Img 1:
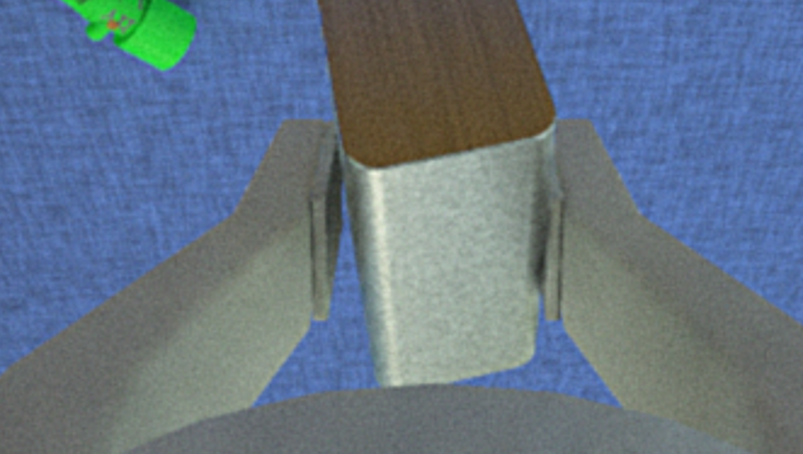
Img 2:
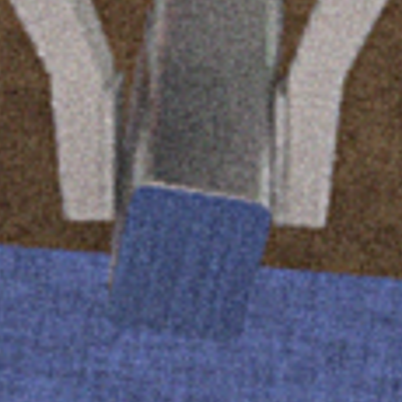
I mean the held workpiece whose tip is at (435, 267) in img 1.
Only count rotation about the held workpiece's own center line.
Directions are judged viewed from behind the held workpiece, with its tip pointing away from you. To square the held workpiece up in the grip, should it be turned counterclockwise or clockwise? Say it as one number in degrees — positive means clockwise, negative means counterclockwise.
12.0
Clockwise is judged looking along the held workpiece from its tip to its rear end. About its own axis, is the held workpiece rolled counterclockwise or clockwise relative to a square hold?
Clockwise
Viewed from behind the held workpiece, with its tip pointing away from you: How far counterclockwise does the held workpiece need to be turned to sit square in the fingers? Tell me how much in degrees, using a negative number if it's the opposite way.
-12.0
